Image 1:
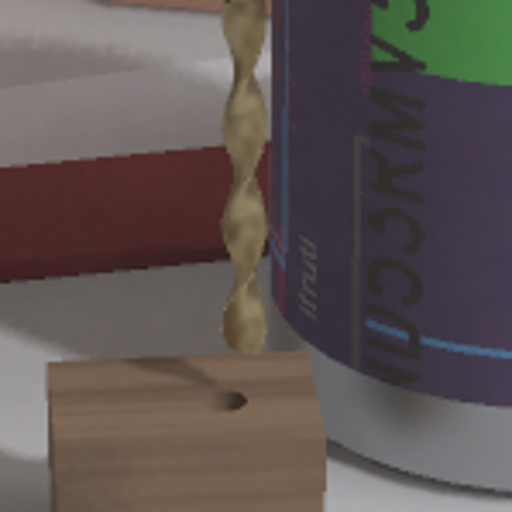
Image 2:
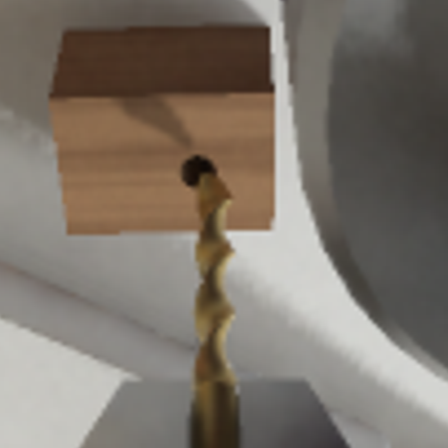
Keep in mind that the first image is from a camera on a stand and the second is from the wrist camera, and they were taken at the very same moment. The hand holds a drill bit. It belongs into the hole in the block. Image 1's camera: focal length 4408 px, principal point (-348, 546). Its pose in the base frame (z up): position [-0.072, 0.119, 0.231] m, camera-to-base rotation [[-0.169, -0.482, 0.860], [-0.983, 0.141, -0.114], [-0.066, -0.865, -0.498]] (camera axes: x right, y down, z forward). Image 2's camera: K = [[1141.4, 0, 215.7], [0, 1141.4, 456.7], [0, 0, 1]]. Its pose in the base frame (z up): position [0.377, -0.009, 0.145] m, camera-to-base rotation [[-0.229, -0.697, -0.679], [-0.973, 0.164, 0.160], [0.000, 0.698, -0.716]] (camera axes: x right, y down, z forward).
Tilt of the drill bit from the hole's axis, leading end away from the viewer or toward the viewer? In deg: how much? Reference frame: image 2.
0°
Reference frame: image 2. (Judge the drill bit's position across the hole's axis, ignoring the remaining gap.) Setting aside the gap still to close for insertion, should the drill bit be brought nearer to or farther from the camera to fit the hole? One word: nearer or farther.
farther
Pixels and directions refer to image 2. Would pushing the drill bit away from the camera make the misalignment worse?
No
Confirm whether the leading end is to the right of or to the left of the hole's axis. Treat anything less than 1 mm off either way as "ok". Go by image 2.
Right
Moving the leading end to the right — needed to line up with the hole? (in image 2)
No
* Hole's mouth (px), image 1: (223, 401)
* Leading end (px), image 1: (243, 348)
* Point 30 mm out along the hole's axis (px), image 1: (223, 130)
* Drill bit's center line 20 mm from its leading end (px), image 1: (243, 167)
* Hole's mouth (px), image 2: (198, 172)
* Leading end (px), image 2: (215, 185)
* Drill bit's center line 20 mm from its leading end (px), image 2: (215, 284)
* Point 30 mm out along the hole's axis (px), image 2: (195, 320)
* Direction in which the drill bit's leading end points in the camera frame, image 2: [0.00, -0.70, 0.72]
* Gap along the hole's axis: 5 mm
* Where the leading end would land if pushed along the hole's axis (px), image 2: (215, 163)
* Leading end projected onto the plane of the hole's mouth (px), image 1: (243, 394)
